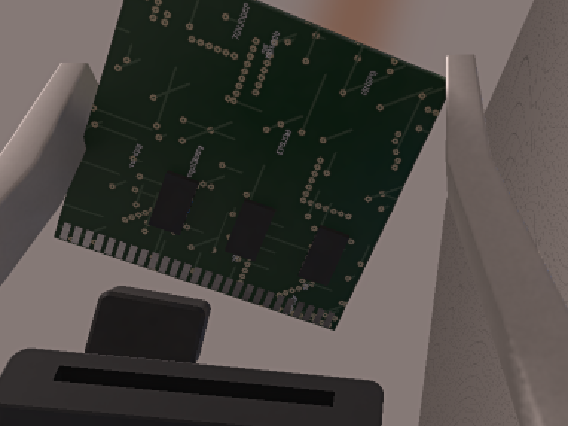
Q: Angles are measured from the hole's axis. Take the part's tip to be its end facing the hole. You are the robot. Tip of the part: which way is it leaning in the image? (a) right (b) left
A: b
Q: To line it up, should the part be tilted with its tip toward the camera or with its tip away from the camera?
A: Tilt it 8.3° with its tip away from the camera.
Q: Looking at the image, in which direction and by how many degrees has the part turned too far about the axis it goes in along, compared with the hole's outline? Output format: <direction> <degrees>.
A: clockwise 2.4
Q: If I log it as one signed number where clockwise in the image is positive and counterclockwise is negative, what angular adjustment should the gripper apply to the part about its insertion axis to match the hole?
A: -2.4°
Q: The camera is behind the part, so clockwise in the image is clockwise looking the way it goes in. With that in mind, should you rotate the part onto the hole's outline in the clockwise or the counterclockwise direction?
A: Rotate it in the counterclockwise direction.
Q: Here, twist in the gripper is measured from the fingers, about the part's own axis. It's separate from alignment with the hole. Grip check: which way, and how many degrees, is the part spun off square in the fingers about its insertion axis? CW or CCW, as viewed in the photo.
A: CCW 3.1°
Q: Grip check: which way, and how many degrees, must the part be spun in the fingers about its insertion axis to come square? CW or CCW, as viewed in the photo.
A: CW 3.1°
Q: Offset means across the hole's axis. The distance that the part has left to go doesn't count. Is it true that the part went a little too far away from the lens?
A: Yes
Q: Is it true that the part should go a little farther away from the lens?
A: No
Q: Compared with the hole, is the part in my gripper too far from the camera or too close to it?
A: It's too far from the camera.
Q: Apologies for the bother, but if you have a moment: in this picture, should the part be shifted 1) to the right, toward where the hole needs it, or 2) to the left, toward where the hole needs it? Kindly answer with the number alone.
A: 2
